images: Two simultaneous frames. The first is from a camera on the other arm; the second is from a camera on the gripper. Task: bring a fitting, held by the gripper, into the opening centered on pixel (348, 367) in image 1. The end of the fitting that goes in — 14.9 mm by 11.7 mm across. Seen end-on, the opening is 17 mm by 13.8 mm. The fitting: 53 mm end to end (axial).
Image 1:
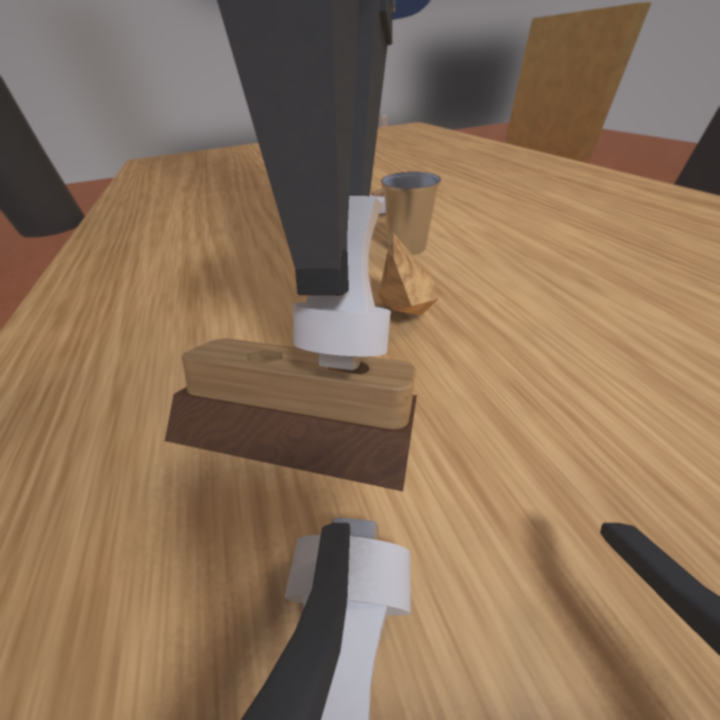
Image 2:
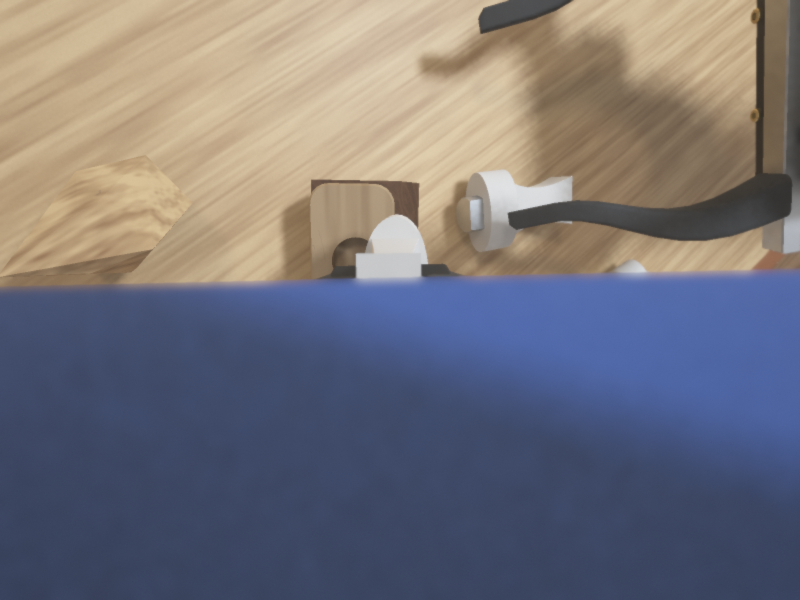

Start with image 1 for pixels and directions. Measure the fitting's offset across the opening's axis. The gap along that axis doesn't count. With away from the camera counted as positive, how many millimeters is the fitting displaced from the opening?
-14 mm
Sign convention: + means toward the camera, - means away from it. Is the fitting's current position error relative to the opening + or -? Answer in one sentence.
The error is +.
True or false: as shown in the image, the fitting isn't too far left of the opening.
False
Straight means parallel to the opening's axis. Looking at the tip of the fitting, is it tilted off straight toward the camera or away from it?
Toward
